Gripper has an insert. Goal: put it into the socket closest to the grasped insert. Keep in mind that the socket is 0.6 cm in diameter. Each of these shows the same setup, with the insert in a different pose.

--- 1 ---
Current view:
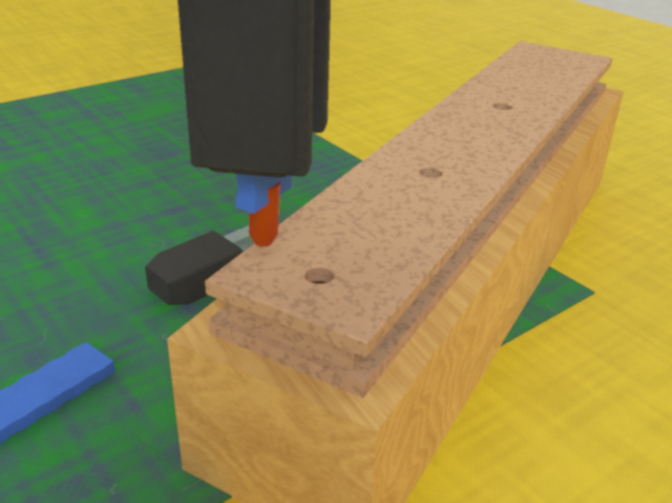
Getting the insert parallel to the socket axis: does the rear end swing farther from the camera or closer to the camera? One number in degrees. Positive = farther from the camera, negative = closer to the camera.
0

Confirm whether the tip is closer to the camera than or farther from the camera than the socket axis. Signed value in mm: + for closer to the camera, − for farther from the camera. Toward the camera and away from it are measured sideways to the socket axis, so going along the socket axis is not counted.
1.8

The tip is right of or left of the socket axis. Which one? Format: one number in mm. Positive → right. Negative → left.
-11.2
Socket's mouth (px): x=319, y=274
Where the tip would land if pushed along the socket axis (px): x=264, y=279

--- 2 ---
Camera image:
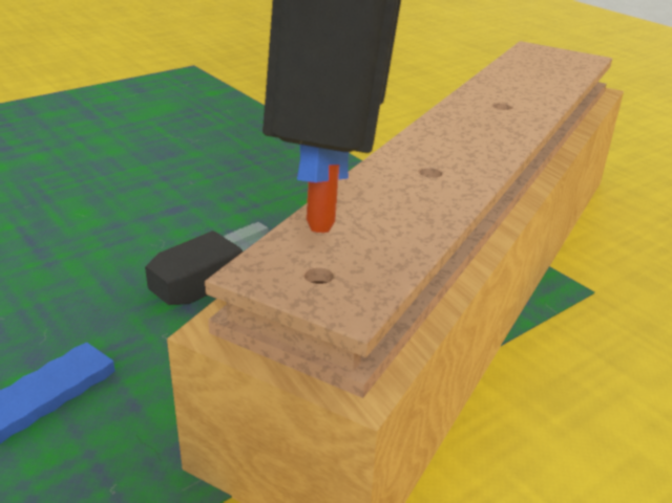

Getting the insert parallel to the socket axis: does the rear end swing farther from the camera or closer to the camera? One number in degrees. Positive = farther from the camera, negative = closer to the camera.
-21

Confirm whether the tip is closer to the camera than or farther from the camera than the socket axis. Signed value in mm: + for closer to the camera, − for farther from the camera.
1.4

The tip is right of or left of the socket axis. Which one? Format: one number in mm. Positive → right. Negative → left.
-0.1
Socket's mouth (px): x=319, y=274
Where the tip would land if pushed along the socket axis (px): x=318, y=278

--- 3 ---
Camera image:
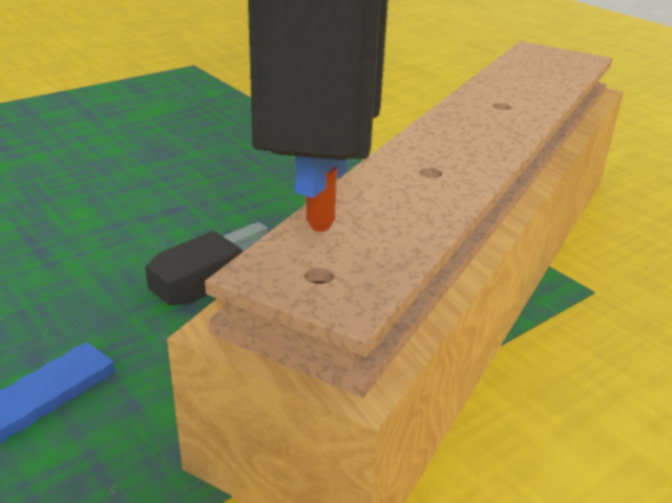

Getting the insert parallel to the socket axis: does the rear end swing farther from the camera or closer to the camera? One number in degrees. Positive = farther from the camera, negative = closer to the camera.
0

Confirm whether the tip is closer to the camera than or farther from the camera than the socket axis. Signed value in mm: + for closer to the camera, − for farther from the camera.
0.0

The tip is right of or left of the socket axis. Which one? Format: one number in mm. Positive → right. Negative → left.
0.0
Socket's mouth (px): x=319, y=274
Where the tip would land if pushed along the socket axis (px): x=319, y=274

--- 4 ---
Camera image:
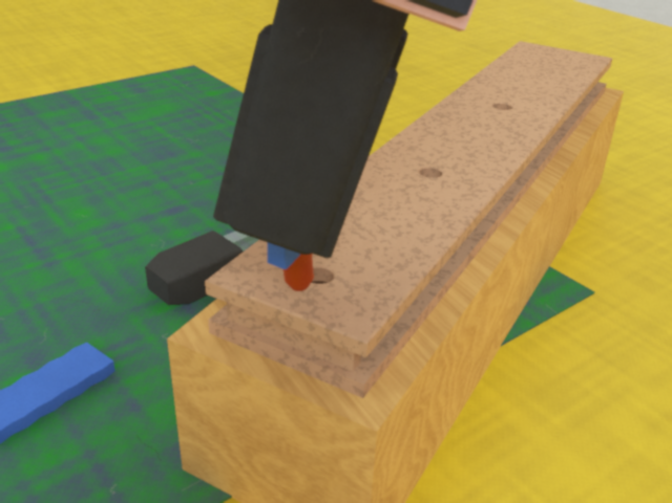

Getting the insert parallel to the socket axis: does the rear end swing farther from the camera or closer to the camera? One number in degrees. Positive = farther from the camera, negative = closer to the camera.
8

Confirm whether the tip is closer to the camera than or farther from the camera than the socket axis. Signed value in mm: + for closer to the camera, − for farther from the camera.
7.9

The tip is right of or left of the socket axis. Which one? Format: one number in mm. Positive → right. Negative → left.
-3.9
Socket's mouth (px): x=319, y=274
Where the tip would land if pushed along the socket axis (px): x=299, y=297

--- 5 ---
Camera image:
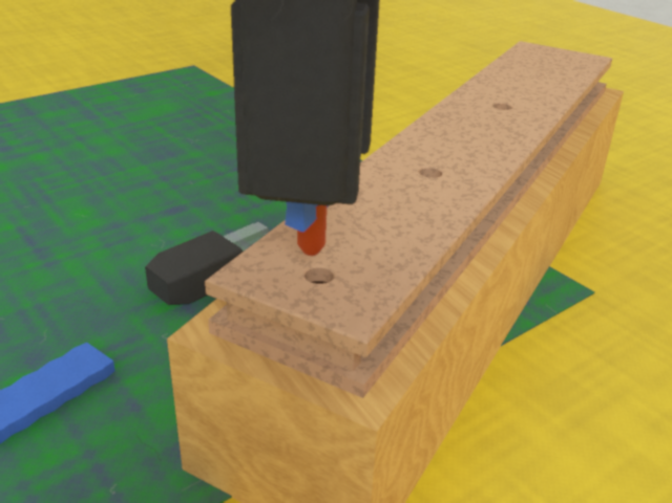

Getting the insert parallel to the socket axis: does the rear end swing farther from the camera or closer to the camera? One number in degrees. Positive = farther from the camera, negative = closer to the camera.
9

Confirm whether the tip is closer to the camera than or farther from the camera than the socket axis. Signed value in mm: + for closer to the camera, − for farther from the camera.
-0.3

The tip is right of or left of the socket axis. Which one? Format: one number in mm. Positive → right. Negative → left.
-1.7
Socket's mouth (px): x=319, y=274
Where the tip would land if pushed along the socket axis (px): x=310, y=273

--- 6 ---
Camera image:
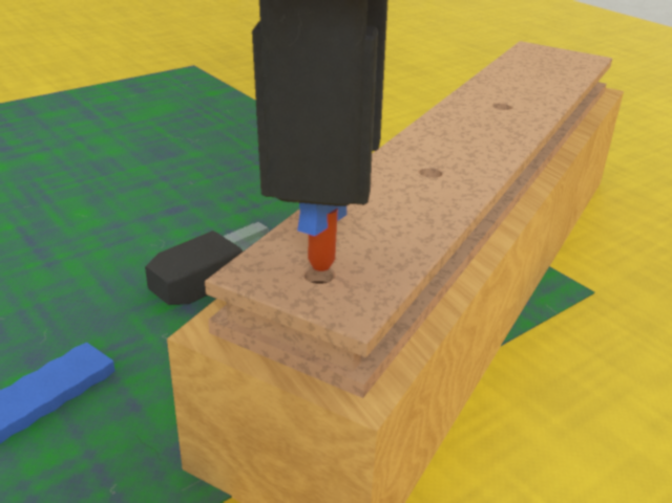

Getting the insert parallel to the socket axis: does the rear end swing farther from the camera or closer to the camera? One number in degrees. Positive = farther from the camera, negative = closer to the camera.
-7

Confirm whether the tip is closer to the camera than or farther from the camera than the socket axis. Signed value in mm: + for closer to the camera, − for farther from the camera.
-2.1

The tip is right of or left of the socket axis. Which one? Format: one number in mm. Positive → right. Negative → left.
0.3
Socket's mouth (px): x=319, y=274
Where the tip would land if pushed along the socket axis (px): x=321, y=268

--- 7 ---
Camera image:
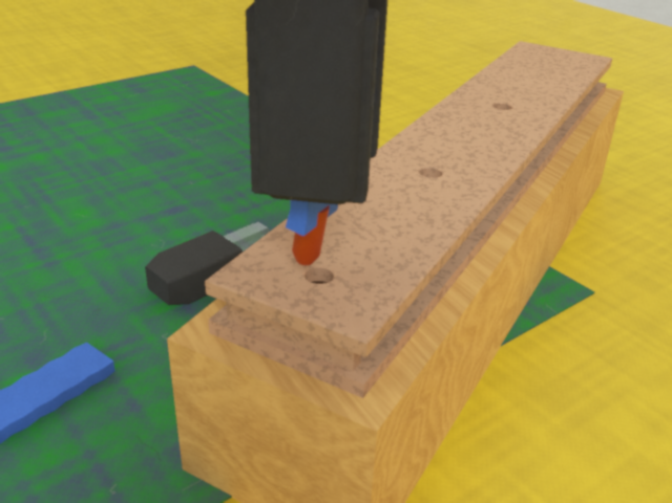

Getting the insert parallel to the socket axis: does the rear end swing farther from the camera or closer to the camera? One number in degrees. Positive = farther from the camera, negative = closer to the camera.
2

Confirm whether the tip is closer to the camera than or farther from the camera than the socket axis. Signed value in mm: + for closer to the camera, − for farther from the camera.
1.0

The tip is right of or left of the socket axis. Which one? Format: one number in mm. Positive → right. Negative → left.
-3.0
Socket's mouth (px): x=319, y=274
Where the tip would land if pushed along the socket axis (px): x=304, y=277
